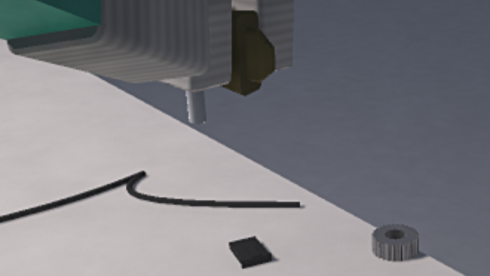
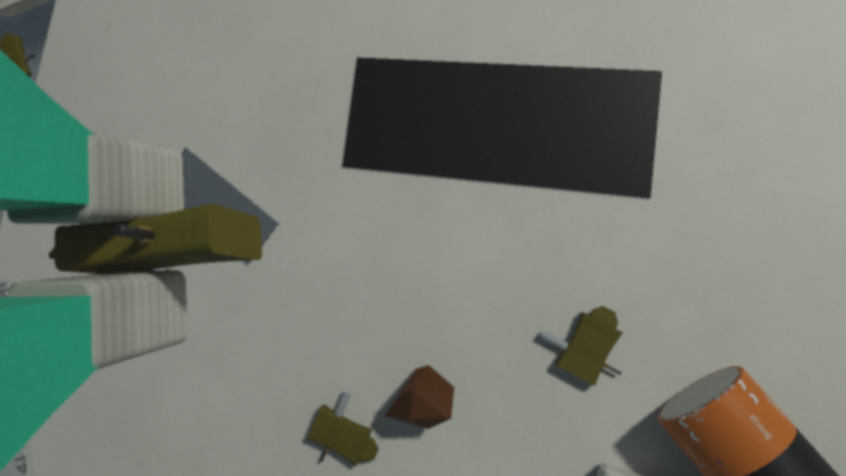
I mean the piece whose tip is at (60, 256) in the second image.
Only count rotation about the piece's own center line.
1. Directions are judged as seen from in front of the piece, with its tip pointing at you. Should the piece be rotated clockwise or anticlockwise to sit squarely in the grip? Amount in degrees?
6 degrees clockwise

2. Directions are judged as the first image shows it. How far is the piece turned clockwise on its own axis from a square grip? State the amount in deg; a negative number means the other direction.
-6

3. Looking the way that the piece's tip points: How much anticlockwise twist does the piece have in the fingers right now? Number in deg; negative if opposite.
-6

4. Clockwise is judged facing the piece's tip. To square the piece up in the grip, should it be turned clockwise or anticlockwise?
Clockwise

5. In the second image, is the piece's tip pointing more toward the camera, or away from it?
Away
